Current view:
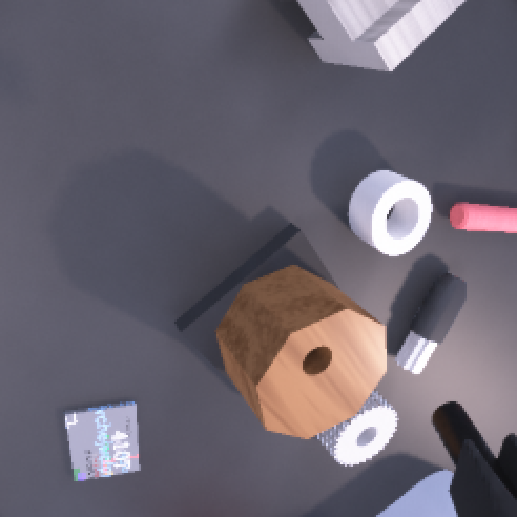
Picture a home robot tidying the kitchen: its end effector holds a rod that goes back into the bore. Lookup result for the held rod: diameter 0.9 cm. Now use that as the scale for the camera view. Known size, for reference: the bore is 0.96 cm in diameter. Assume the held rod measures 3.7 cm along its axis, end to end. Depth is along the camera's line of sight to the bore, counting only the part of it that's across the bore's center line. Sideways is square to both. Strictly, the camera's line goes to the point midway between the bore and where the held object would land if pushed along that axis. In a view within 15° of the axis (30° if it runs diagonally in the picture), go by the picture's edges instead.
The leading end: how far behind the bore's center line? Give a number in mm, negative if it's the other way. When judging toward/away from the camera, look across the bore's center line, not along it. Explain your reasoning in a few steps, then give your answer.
Leading end at (447, 415), bore at (317, 360)
Gap along the axis ≈ 33.2 mm
Pushed straight in, it lands at (375, 352)
Its miss has a component of 35.9 px away from the viewer
Scale that way ≈ 2.26 px/mm
Offset = 35.9 / 2.26 = 15.9 mm
Final answer: 15.9

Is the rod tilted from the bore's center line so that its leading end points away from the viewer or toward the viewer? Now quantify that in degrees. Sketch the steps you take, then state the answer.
If it were straight, the rod would be seen about 61° from end-on
It's seen about 43° from end-on
Its back end leans 61 - 43 = 18° toward the viewer, so its leading end points away from the viewer
Final answer: Away, 18 degrees

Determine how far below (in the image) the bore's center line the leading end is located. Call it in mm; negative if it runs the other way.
-13.2
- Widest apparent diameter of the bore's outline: 35 px
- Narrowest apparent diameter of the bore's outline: 23 px
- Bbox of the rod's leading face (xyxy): [431, 401, 463, 429]
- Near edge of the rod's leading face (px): (439, 406)
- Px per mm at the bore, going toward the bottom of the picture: 3.6
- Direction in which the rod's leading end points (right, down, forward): [0.00, -0.29, 0.96]
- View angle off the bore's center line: 47 degrees
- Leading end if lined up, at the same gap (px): (387, 433)
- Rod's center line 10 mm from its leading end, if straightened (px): (472, 438)
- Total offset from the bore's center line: 20.6 mm
